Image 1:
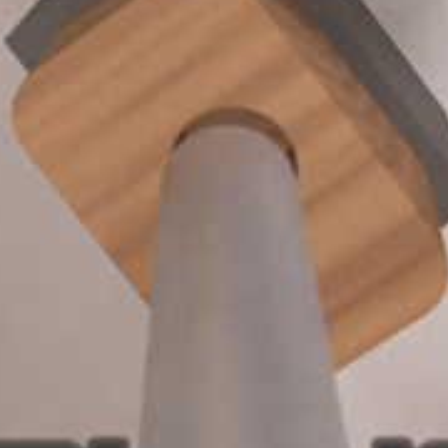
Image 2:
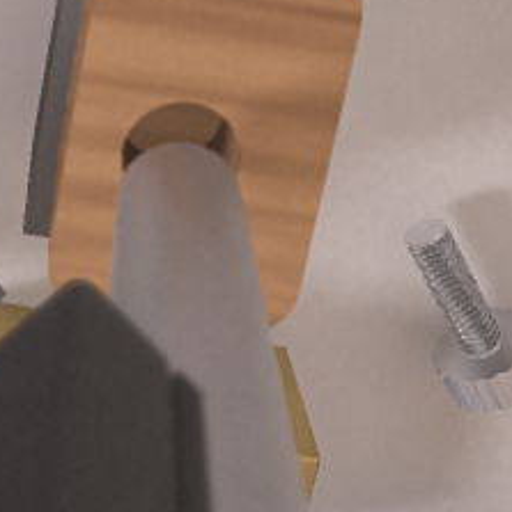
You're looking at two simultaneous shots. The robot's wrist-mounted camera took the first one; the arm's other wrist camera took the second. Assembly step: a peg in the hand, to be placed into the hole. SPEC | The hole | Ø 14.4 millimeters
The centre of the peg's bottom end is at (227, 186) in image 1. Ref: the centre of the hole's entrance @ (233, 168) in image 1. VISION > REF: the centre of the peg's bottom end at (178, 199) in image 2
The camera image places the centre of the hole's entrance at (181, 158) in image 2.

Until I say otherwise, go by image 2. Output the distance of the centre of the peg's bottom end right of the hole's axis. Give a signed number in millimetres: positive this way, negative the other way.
-1.2
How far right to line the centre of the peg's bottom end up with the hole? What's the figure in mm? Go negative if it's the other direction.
1.2
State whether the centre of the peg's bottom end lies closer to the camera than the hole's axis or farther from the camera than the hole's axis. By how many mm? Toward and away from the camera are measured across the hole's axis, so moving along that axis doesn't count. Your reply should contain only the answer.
Farther, 0.9 mm
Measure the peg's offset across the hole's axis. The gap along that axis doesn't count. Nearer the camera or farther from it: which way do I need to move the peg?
Nearer the camera.
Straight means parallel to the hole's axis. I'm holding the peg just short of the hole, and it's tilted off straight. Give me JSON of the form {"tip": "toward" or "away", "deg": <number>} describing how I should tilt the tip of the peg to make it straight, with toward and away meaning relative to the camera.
{"tip": "toward", "deg": 4}
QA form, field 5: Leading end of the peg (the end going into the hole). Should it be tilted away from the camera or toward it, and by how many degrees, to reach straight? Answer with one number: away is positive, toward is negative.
-4°
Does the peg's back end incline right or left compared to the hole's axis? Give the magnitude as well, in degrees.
Left, 3°
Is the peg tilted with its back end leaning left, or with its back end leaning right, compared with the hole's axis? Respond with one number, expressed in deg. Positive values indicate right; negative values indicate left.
-3
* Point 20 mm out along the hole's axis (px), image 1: (222, 245)
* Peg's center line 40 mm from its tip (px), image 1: (239, 395)
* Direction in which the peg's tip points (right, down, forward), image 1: [0.00, -0.18, 0.98]
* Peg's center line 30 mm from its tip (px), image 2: (187, 327)
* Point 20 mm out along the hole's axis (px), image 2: (197, 233)
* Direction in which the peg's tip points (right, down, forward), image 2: [0.00, -0.18, 0.98]
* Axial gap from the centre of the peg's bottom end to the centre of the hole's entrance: 9.1 mm
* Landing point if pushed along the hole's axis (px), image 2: (172, 167)
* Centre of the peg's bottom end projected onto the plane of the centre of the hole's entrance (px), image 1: (232, 155)
